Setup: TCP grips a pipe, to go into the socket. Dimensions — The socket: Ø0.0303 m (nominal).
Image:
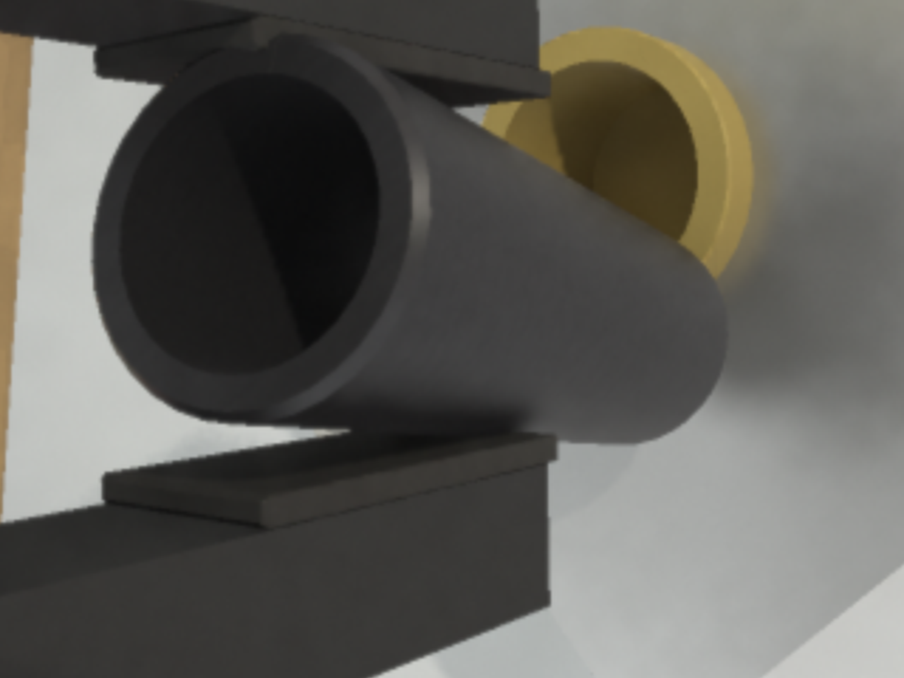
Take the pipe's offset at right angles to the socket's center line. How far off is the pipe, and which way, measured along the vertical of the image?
20 mm toward the bottom
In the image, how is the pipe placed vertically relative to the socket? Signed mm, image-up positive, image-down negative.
-20 mm
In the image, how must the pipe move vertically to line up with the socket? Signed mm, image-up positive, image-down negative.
+20 mm
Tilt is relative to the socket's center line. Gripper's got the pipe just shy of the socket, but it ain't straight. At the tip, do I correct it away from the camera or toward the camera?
Toward
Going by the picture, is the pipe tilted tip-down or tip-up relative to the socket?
tip-down
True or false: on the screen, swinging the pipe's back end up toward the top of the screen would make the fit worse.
True
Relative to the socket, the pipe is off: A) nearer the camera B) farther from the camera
A
